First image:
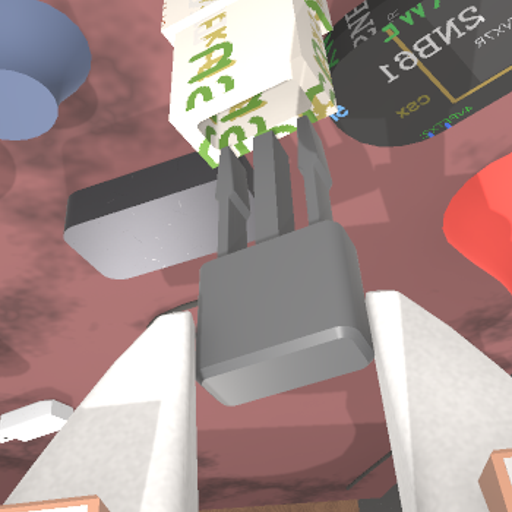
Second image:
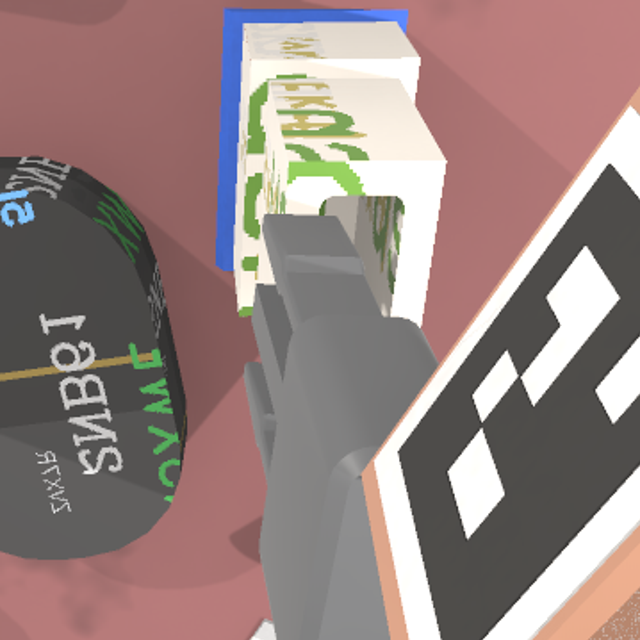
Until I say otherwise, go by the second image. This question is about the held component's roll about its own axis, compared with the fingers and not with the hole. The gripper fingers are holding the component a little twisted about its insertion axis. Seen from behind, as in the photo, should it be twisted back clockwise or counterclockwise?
Clockwise

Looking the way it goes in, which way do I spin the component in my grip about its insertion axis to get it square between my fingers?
Clockwise

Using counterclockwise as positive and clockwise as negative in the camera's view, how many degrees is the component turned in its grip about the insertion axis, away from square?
+22°

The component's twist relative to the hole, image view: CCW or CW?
CW

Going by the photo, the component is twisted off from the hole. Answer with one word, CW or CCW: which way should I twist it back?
CCW

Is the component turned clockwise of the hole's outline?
Yes.

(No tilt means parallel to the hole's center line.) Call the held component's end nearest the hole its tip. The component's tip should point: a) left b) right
b

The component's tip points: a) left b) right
a

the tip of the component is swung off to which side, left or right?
left

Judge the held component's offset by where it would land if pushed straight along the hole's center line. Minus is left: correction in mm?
5.9 mm

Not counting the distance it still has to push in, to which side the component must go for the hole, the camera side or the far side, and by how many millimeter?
To the far side, 2.1 mm.

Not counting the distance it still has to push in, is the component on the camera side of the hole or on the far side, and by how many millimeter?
On the camera side, 2.1 mm.

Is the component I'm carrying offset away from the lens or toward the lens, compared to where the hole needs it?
It's offset toward the lens.
